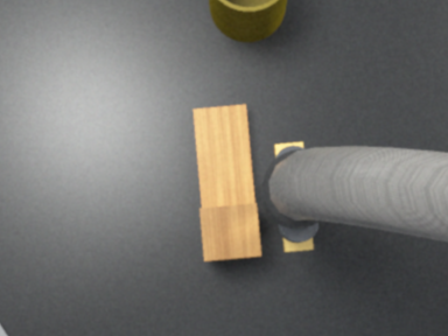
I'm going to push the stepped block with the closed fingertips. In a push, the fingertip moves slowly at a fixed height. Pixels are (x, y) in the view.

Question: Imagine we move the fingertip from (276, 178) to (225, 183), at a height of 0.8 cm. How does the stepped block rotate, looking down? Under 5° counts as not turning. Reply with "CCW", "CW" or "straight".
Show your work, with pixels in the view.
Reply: In the view, it goes mostly left.
The center of mass is at (228, 208).
The push's line passes above the center of mass.
Pushing left, above the center of mass, turns it counterclockwise.
Answer: CCW
